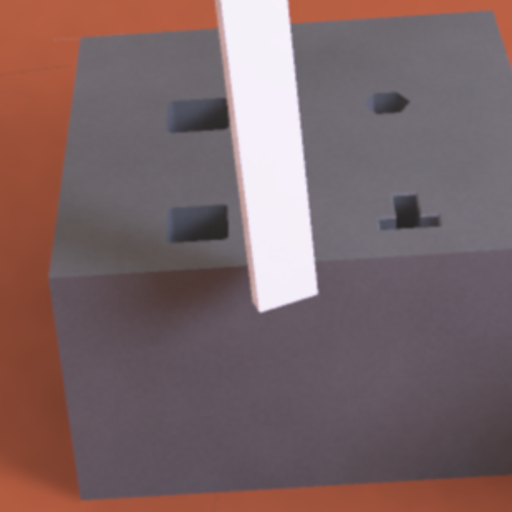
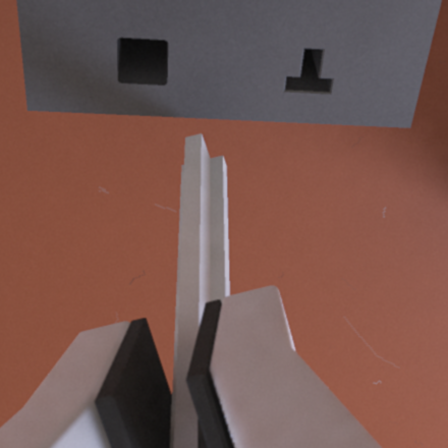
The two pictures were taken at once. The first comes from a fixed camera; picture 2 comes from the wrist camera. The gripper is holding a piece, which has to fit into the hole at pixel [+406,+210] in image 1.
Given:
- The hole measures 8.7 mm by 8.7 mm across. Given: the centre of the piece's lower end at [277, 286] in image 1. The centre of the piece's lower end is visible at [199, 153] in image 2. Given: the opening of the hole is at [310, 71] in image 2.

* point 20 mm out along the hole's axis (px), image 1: [404, 93]
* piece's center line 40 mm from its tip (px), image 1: [247, 30]
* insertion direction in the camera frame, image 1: [0.07, 0.88, 0.48]
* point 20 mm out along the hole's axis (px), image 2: [324, 129]
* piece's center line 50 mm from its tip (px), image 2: [197, 330]
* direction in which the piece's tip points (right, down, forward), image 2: [-0.06, -0.68, 0.73]
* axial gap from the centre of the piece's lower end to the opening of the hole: 1.3 mm
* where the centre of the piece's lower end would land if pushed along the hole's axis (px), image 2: [199, 149]
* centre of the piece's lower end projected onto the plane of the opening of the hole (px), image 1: [277, 294]
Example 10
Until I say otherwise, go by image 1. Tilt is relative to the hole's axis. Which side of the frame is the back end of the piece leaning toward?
Left
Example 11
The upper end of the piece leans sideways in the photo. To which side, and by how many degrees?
Left, 2°
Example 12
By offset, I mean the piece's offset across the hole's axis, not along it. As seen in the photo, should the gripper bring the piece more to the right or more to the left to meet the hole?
It should bring it more to the right.
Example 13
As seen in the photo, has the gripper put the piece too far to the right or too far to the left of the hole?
It has put it too far to the left.
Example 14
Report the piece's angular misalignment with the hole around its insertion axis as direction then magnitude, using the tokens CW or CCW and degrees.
CCW 20
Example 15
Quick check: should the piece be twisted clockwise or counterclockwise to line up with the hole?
clockwise
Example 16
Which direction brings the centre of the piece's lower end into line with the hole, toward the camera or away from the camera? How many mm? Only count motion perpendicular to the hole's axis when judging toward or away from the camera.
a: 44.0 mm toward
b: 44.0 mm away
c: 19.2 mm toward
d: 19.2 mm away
d
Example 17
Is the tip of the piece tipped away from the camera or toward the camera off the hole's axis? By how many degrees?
toward, 1°
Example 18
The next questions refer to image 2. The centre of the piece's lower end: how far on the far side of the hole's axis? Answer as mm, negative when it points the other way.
13.7
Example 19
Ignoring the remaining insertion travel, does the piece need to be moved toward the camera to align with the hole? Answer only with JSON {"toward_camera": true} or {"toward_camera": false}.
{"toward_camera": true}
